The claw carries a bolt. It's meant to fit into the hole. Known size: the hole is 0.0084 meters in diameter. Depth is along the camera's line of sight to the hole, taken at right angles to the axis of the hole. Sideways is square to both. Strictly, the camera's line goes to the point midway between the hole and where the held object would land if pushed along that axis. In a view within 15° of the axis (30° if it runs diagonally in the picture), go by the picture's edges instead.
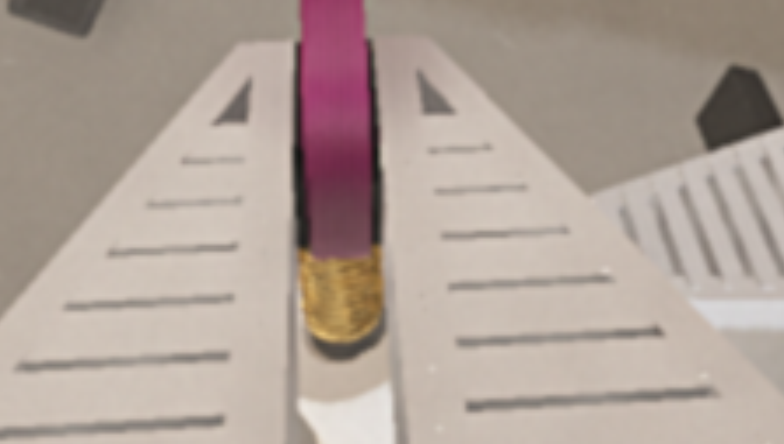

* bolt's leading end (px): (342, 307)
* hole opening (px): (348, 317)
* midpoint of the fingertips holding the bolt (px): (334, 70)
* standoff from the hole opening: 0.002 m
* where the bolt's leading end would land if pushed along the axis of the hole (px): (348, 316)

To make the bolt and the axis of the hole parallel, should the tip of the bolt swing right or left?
right

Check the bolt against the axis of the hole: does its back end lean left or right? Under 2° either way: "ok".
right
